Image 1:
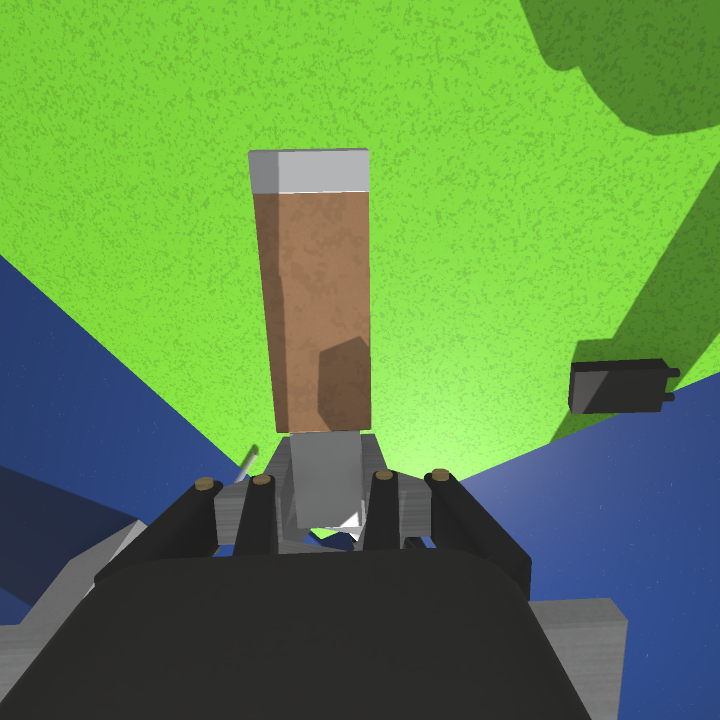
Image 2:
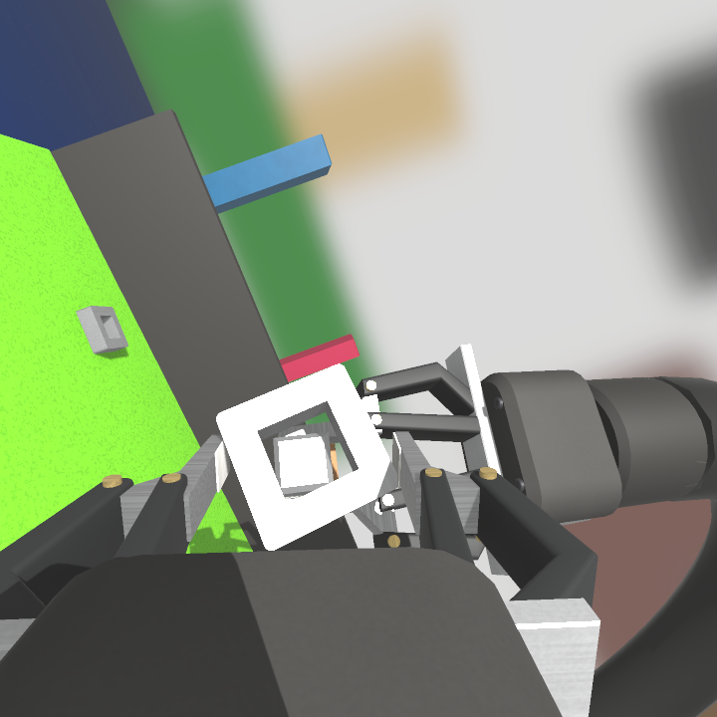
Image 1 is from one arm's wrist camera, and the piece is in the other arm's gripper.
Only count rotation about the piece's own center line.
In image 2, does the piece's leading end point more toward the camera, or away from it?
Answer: away
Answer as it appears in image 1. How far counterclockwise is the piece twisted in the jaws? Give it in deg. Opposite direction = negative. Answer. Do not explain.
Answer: -24
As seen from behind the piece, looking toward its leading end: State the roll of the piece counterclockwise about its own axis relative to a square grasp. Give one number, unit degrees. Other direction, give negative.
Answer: 24
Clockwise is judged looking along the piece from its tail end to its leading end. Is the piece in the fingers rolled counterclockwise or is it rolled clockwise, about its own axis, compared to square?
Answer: counterclockwise
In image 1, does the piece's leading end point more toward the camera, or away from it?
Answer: toward
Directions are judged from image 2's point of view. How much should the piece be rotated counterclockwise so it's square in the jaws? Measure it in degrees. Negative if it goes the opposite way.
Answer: -24
